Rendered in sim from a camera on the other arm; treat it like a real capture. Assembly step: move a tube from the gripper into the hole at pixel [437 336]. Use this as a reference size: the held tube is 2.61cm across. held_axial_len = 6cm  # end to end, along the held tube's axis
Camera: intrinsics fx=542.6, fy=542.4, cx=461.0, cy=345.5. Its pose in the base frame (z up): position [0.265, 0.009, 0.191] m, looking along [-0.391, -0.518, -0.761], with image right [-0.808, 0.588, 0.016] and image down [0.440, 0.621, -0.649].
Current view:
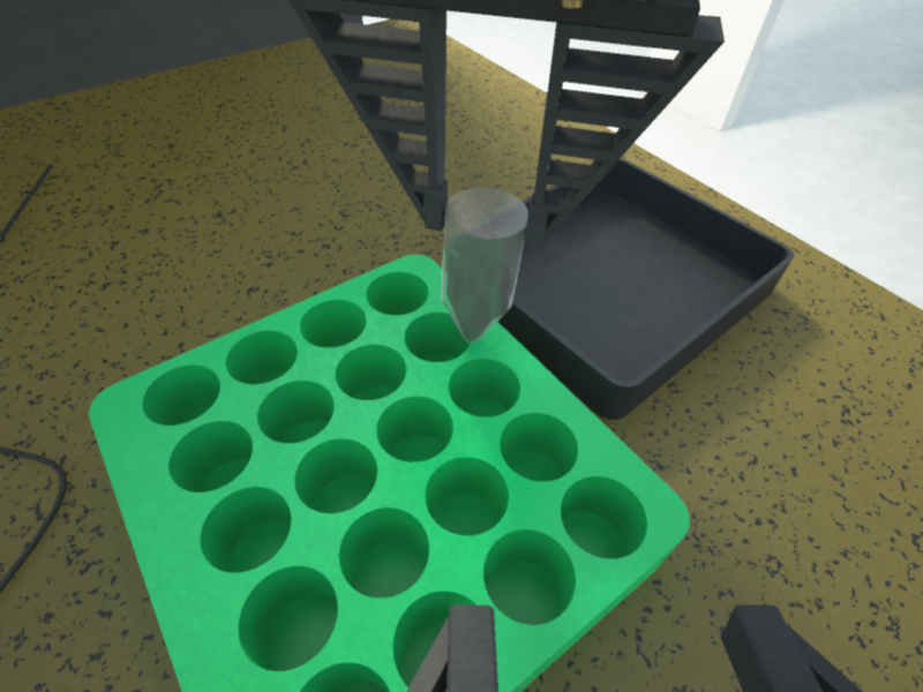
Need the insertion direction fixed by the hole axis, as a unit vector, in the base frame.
[0.00, 0.00, -1.00]

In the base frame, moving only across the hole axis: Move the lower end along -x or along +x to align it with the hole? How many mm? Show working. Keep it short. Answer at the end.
Move right ≈ -13.5 mm, along [-0.81, 0.59, 0.00]
Move to the far side ≈ 1.2 mm, along [-0.59, -0.81, 0.00]
x: -13.5 × -0.81 + 1.2 × -0.59 = 10.2 mm
Answer: +x, 10.2 mm

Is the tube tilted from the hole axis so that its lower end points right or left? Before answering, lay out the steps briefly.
Lower end at [471, 336]
50 mm back along its center line: [484, 236]
If it were straight, that would be at [476, 234]
The difference has a component of 7.8 px right
At about 3.09 px/mm, that's 7.8 / 3.09 = 2.5 mm
Its upper end leans asin(2.5 / 50) = 3° that way, so its lower end points left
Answer: Left

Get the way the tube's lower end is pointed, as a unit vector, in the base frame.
[0.03, -0.04, -1.00]
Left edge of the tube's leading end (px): [463, 336]
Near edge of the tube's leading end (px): [471, 343]
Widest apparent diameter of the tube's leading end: 16 px
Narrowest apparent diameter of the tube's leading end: 12 px
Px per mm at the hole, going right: 2.5
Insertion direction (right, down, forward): [-0.02, 0.65, 0.76]
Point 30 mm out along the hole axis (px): [436, 280]
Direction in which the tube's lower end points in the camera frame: [-0.07, 0.64, 0.77]
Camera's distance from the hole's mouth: 21.6 cm
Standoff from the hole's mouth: 1.2 mm
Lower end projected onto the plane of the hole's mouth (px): [471, 338]
